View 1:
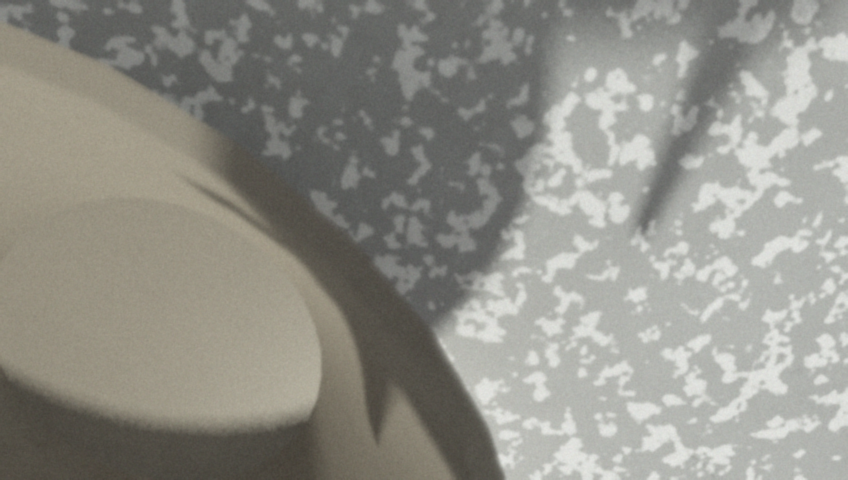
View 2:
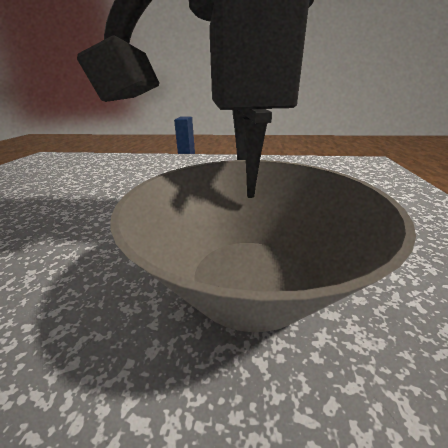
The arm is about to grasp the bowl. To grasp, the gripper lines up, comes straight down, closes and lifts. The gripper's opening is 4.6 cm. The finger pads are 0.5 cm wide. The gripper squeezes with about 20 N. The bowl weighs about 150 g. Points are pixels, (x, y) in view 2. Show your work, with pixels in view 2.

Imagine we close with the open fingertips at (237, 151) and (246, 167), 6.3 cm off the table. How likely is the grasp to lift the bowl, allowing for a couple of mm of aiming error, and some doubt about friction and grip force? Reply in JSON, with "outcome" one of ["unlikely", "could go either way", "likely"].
Way in: clear.
Between the pads: nothing. They close 0.3 cm short of it.
Answer: {"outcome": "unlikely"}
